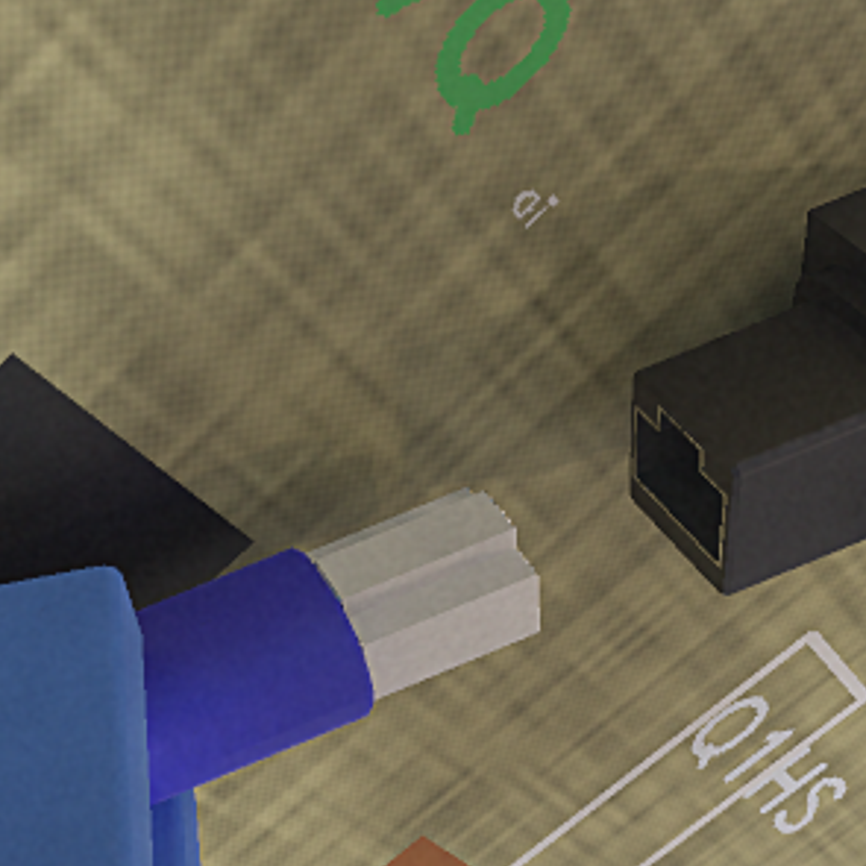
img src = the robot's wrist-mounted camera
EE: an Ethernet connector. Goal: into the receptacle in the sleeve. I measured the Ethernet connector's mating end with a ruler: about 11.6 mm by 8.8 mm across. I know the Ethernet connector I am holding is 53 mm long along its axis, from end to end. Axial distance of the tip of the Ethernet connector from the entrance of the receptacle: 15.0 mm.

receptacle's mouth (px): (677, 485)
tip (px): (504, 557)
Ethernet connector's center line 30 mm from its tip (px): (162, 699)
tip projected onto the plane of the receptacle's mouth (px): (674, 488)
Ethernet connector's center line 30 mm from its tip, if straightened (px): (161, 697)

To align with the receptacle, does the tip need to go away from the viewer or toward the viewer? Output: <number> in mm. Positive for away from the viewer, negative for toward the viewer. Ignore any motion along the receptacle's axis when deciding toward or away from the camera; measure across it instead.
-0.8

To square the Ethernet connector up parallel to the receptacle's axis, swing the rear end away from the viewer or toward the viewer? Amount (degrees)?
toward, 0.8°
